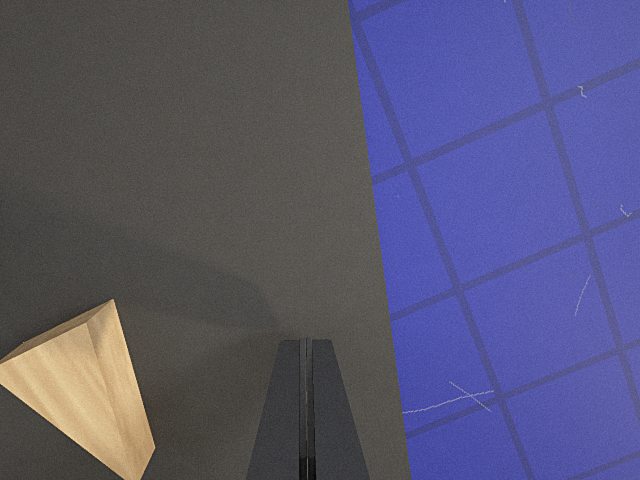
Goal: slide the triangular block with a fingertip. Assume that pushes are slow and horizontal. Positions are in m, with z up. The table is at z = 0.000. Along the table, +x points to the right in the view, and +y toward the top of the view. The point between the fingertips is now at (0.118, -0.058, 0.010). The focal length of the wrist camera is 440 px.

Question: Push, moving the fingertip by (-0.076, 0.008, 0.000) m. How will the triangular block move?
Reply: It slides, and turns counterclockwise by about 45° (seen from above).
